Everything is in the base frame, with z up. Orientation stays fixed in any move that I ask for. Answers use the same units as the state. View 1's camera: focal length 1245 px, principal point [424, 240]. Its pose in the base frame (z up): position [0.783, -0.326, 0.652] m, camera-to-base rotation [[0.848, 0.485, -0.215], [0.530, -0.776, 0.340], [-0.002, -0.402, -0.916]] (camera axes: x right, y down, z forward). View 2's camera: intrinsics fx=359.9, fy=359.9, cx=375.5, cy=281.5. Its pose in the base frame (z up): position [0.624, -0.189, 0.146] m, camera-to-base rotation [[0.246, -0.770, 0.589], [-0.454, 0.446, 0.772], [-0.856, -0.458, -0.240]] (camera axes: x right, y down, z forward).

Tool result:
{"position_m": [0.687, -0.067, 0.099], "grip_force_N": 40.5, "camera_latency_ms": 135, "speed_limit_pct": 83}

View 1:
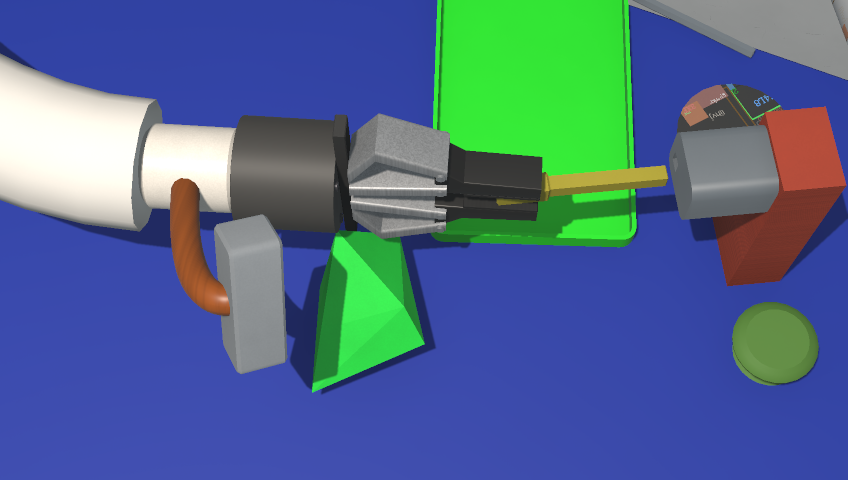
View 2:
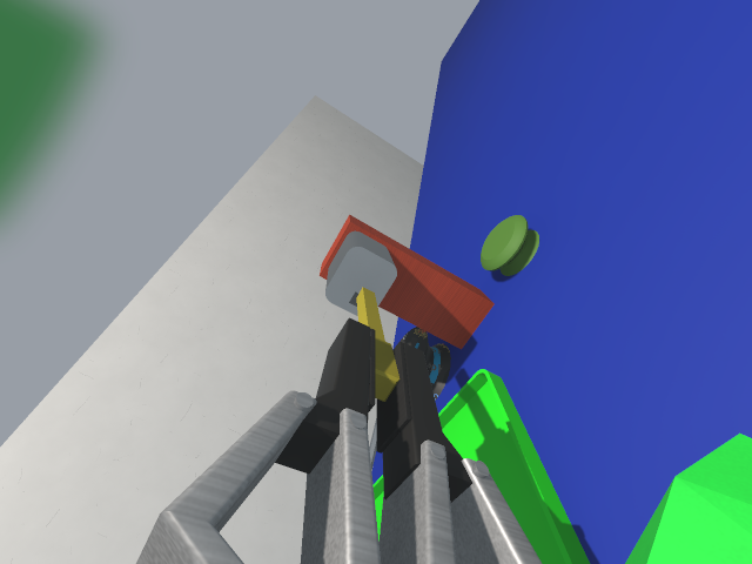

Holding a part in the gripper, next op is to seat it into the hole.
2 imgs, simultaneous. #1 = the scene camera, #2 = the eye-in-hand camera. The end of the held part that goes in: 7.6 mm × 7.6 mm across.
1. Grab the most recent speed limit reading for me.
83%
